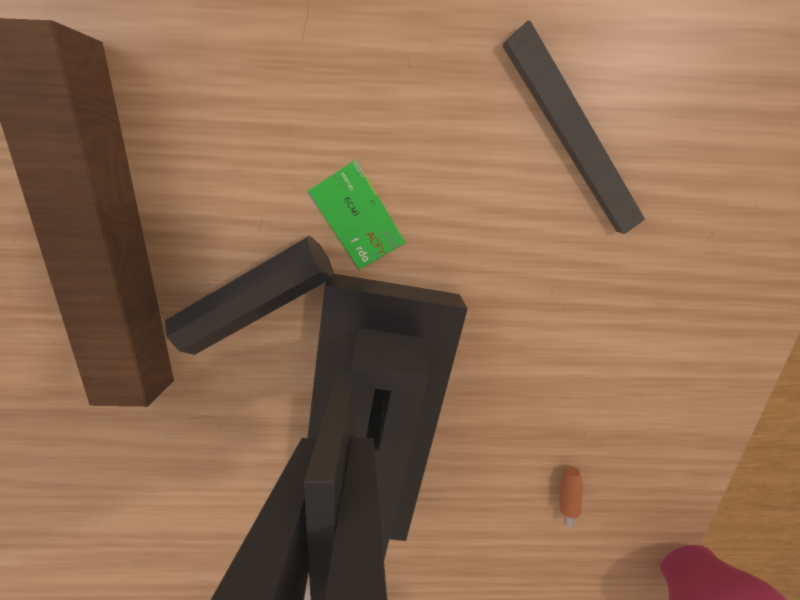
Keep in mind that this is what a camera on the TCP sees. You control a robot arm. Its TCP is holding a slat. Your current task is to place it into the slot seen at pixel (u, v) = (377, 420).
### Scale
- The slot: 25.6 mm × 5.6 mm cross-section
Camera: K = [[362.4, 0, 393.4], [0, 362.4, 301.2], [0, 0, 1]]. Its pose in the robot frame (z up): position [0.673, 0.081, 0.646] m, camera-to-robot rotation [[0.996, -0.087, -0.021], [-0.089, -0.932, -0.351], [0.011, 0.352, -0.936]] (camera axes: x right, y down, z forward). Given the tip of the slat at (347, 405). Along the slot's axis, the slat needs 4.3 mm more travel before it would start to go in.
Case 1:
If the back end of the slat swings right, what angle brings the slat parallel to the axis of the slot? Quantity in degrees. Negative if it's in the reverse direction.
0

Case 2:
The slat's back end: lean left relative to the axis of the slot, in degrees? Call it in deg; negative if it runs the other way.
0

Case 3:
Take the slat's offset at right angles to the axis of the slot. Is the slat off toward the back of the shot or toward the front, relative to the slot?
Toward the front

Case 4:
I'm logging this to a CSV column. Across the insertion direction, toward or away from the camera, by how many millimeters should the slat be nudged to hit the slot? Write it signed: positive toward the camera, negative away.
-8

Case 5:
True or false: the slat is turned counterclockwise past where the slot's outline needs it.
True

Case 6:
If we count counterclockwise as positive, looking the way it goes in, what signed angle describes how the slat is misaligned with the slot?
10°

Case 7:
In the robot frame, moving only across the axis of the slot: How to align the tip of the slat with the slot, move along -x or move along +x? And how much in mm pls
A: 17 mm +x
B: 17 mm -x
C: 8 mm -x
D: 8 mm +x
D

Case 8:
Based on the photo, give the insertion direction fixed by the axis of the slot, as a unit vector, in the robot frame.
[0.00, 0.00, -1.00]

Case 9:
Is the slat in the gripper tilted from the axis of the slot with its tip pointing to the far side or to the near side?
Far side

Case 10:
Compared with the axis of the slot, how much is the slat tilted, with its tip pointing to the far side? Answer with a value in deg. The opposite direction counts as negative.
10

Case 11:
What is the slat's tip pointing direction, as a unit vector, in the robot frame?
[-0.04, -0.17, -0.98]

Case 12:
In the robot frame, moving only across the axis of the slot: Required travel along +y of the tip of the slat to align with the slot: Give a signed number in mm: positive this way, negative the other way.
-10

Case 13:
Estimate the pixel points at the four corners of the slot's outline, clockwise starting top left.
(374, 388), (391, 390), (379, 450), (363, 448)

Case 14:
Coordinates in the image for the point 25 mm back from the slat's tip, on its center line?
(339, 451)

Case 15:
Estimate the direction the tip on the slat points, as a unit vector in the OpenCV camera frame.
[-0.04, -0.18, 0.98]

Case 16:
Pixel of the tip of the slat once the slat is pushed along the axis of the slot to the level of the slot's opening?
(349, 398)

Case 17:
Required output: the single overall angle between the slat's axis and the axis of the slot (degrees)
10°
